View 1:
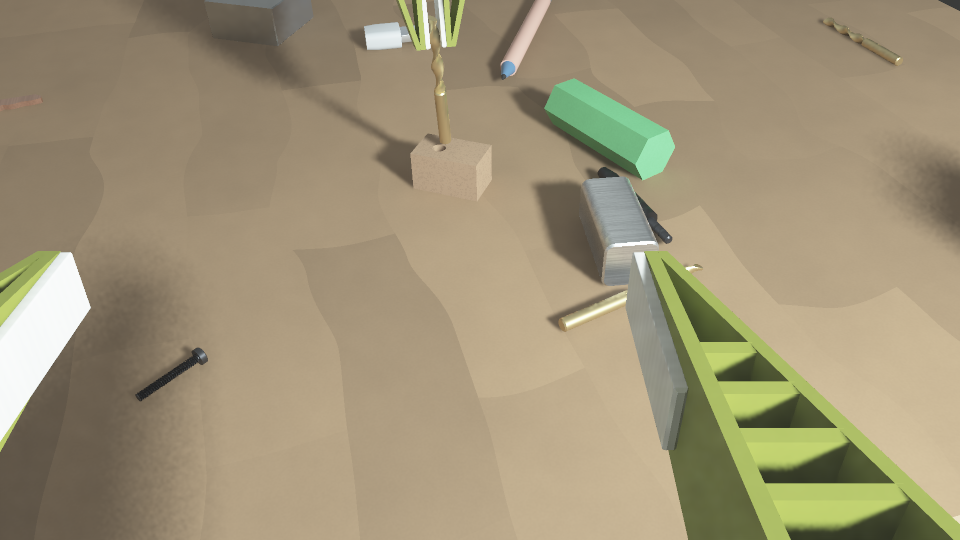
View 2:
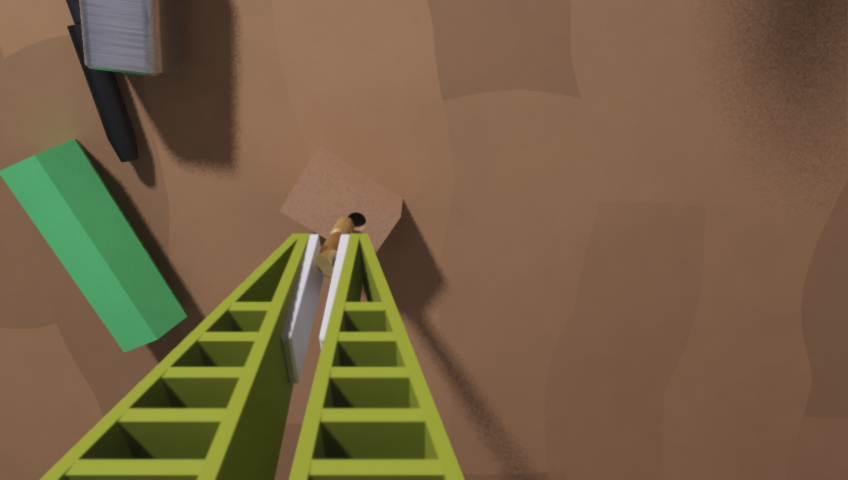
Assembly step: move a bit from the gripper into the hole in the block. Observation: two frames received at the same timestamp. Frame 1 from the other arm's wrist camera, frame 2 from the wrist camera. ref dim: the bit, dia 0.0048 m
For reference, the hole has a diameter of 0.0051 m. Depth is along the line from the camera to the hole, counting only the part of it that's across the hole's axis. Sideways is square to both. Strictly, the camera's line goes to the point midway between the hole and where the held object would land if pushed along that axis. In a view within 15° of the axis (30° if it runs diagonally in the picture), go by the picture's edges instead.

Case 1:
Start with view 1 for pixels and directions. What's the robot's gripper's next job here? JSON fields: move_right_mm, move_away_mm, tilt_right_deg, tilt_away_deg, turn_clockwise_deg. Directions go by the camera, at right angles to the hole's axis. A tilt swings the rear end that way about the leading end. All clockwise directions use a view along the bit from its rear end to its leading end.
{"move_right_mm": -2.7, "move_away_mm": -0.4, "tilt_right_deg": 2, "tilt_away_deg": 14, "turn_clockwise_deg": 0}
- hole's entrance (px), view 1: (439, 147)
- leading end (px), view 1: (445, 140)
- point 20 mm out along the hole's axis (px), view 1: (436, 103)
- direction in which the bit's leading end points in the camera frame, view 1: [0.05, 0.60, 0.80]
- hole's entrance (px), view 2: (356, 221)
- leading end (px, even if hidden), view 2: (345, 225)
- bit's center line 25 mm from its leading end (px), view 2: (339, 238)
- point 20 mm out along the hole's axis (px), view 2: (347, 249)
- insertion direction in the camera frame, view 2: [0.00, -0.37, 0.93]
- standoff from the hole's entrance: 3 mm
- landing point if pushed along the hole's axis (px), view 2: (346, 221)
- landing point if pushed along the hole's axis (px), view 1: (445, 147)
